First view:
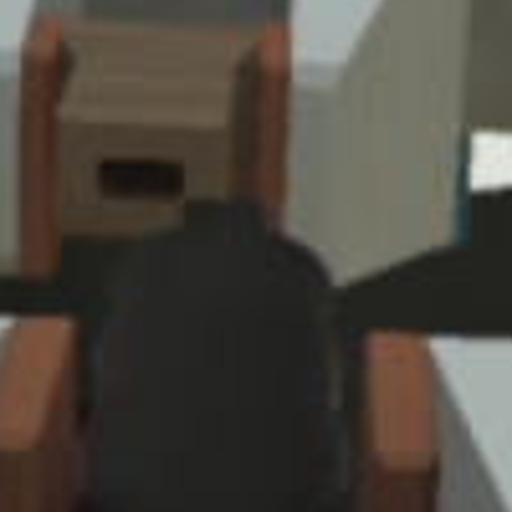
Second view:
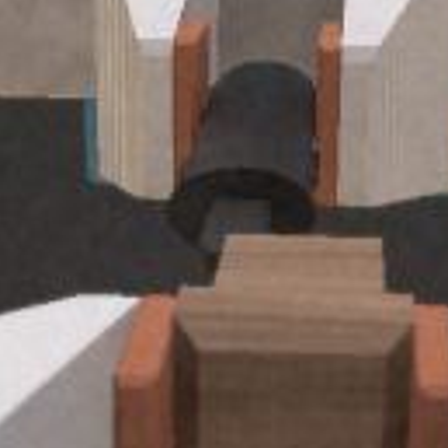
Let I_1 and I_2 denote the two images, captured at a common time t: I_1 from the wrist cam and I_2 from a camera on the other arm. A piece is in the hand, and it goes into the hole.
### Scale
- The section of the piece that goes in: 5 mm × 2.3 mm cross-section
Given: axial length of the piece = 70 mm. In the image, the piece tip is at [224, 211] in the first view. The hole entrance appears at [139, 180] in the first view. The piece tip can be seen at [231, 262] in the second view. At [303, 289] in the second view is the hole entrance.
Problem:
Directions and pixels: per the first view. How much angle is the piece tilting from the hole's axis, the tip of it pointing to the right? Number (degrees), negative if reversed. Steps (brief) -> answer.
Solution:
Tip at [224, 211]
30 mm back along its center line: [217, 382]
If it were straight, that would be at [207, 375]
The difference has a component of 9.5 px to the right
At about 20.7 px/mm, that's 9.5 / 20.7 = 0.5 mm
Its back end leans asin(0.5 / 30) = 1° that way, so its tip points to the left
Answer: -1
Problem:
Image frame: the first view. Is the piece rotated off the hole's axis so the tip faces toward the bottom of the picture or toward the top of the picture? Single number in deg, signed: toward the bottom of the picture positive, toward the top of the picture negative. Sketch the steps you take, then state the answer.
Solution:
Tip at [224, 211]
30 mm back along its center line: [217, 382]
If it were straight, that would be at [207, 375]
The difference has a component of 6.9 px toward the bottom of the picture
At about 19.56 px/mm, that's 6.9 / 19.56 = 0.4 mm
Its back end leans asin(0.4 / 30) = 1° that way, so its tip points toward the top of the picture
Answer: -1
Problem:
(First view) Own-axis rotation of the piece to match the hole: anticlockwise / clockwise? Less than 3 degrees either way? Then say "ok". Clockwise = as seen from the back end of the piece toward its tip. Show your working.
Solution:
Across its tip, its midline runs from [195, 210] to [254, 212]
Matched to the hole, that would run from [195, 210] to [254, 212]
So it's rolled about 0°
Answer: ok
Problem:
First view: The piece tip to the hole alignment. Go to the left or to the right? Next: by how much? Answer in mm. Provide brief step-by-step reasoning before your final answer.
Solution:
Tip at [224, 211], hole at [139, 180]
Gap along the axis ≈ 6.2 mm
Pushed straight in, it lands at [227, 185]
Its miss has a component of 87.7 px to the right
Scale that way ≈ 16.11 px/mm
Offset = 87.7 / 16.11 = 5.4 mm
Answer: left, 5.4 mm
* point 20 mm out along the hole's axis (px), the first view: [117, 272]
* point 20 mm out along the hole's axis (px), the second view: [310, 215]
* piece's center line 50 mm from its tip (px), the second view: [258, 127]
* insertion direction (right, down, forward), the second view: [-0.02, 0.37, -0.93]
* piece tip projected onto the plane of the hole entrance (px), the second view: [225, 288]
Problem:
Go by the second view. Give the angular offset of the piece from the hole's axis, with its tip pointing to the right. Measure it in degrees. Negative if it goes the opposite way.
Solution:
1
